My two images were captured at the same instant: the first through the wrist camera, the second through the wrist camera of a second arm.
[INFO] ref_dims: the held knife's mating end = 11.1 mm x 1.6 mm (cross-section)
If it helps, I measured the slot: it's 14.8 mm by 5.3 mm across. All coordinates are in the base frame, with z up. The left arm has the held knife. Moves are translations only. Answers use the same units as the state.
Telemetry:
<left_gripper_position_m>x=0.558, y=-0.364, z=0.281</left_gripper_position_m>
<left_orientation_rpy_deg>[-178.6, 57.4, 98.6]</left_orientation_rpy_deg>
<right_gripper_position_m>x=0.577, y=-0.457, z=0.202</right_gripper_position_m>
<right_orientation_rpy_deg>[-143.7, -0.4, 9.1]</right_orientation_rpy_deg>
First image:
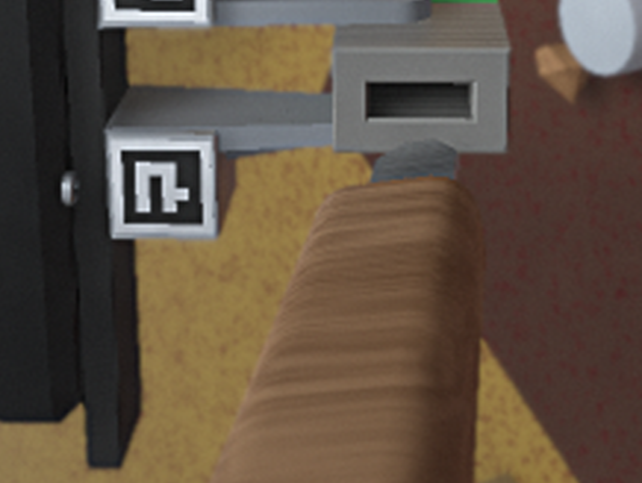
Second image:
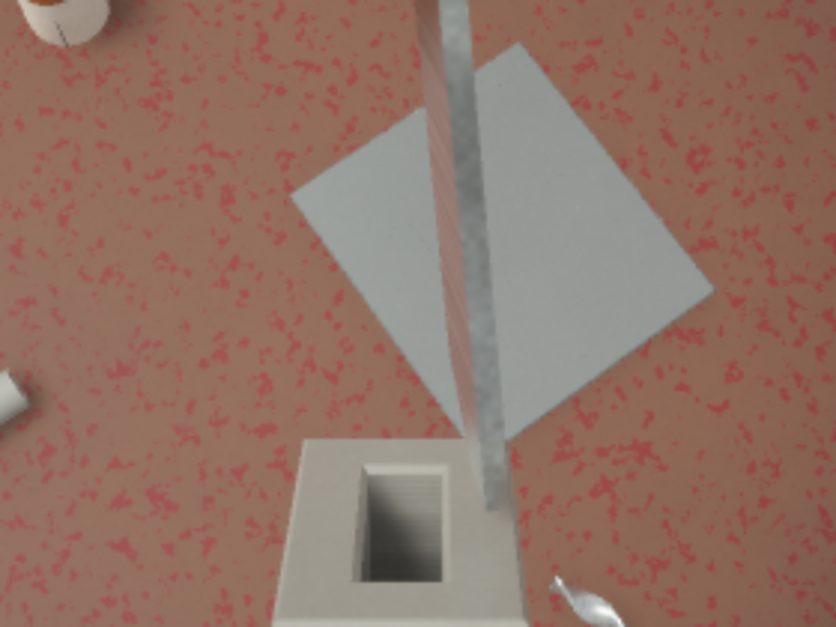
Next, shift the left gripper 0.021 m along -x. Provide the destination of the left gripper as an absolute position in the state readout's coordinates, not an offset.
x=0.537, y=-0.364, z=0.281

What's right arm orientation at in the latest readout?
[-143.7, -0.4, 9.1]
